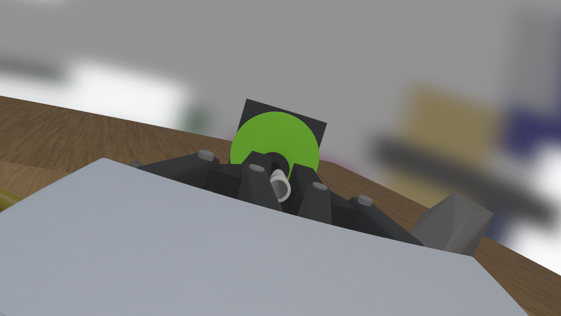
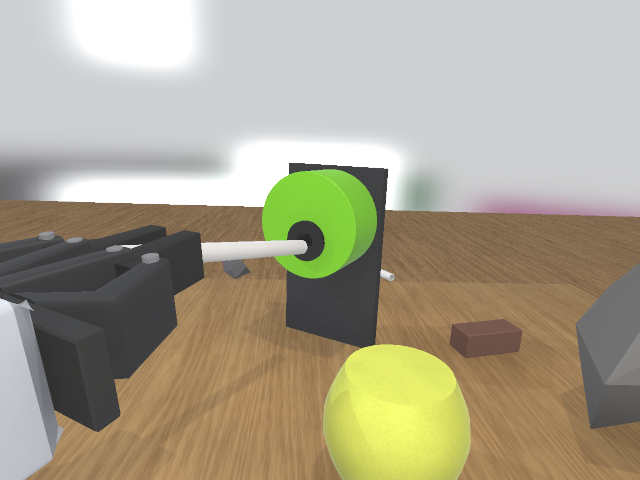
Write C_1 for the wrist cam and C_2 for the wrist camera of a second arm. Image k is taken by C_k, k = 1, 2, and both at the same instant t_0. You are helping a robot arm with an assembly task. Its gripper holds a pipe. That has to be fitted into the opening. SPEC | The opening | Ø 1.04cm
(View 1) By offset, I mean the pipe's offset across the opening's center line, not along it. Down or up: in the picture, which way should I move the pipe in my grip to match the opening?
up
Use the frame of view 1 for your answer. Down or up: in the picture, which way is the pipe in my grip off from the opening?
down
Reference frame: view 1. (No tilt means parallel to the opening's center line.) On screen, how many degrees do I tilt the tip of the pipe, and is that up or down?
10°, up
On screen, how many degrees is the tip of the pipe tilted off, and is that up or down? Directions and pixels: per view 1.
10°, down
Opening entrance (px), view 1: (272, 169)
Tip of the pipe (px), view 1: (278, 175)
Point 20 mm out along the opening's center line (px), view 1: (271, 175)
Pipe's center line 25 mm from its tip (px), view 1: (278, 176)
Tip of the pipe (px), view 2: (301, 246)
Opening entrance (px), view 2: (304, 241)
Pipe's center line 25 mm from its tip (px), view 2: (274, 248)
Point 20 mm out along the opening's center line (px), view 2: (286, 248)
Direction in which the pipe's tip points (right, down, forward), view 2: [0.51, -0.02, 0.86]
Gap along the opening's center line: 11 mm
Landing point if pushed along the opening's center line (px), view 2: (311, 243)
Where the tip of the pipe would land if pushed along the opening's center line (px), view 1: (278, 171)
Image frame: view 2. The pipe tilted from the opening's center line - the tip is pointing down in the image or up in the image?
Down
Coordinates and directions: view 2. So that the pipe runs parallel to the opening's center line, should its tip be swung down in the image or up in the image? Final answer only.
Up
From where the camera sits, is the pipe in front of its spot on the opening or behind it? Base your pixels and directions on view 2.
in front
